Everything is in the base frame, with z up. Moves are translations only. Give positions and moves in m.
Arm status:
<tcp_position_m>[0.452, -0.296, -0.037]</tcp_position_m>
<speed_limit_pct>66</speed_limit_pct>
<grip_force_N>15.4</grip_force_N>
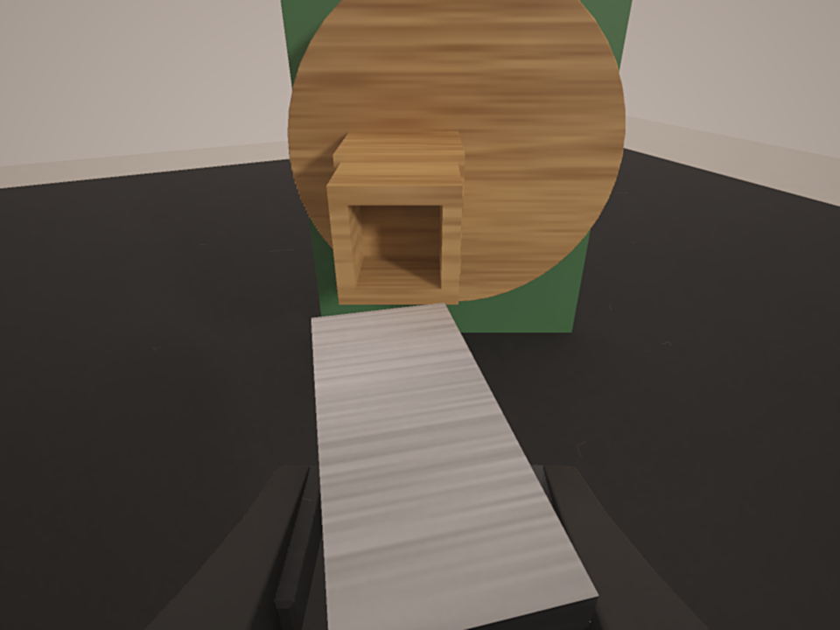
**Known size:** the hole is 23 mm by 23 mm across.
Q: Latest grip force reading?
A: 15.4 N
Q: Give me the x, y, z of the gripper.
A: [0.452, -0.296, -0.037]
